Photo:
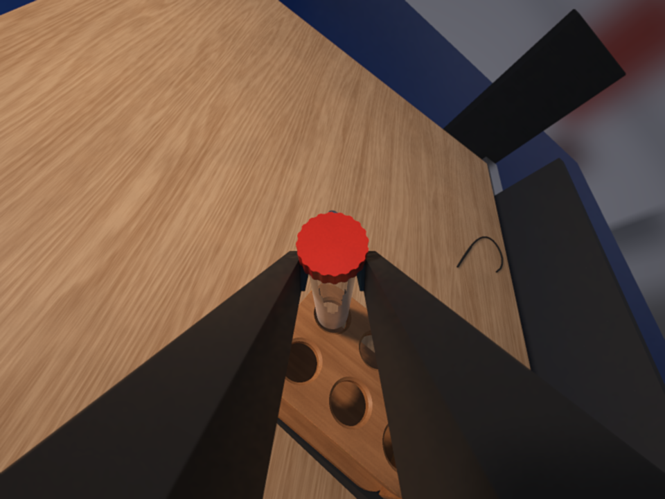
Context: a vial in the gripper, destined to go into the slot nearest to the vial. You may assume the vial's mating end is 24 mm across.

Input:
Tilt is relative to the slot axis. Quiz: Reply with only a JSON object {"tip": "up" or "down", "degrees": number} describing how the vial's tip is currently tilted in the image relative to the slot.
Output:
{"tip": "up", "degrees": 9}
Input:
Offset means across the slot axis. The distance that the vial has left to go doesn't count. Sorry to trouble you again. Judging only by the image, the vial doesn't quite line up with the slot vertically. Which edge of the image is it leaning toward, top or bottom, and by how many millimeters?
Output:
Bottom, 1.3 mm
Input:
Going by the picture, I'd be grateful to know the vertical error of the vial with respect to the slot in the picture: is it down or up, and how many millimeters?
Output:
Down, 1.3 mm
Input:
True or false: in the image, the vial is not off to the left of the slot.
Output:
False
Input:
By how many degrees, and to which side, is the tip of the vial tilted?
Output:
19° to the right
